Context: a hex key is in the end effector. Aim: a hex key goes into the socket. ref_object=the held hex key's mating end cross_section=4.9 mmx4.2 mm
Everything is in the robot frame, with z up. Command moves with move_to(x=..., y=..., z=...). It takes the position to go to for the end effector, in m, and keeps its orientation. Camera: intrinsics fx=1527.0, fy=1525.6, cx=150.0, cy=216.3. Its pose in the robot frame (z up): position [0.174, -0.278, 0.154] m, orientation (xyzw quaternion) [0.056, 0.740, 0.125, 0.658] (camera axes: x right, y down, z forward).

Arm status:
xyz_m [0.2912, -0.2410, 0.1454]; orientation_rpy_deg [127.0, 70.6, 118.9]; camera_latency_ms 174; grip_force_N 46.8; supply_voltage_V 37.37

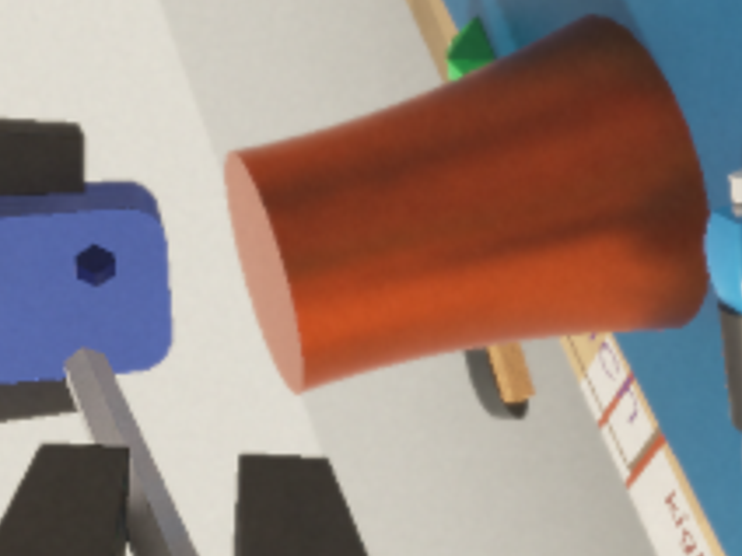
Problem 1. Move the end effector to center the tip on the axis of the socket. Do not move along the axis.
move_to(x=0.2906, y=-0.2438, z=0.1433)
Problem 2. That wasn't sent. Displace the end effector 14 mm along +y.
move_to(x=0.2912, y=-0.2270, z=0.1454)
